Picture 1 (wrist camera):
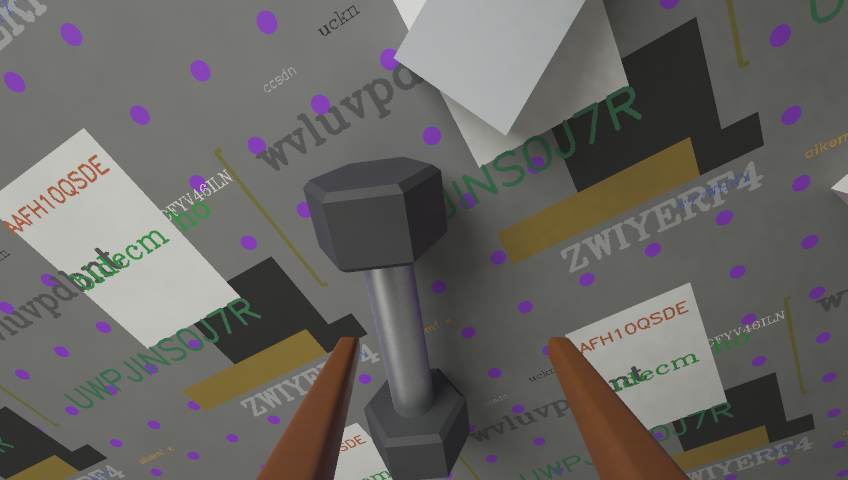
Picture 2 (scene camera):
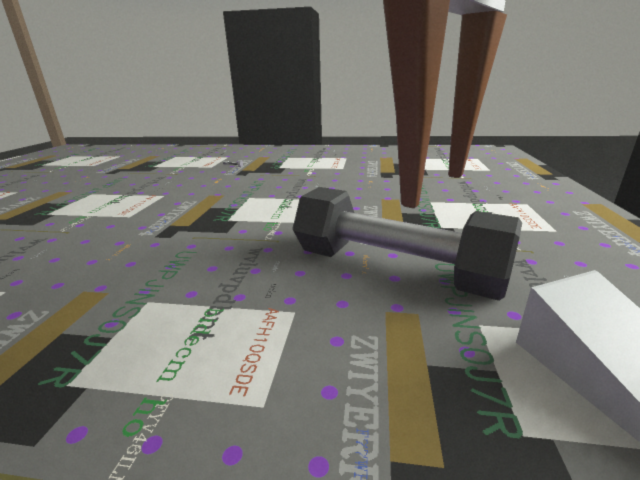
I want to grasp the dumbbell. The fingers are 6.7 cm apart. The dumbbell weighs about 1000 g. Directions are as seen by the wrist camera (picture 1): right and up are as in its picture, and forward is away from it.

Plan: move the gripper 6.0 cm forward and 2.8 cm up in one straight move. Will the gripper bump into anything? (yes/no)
yes
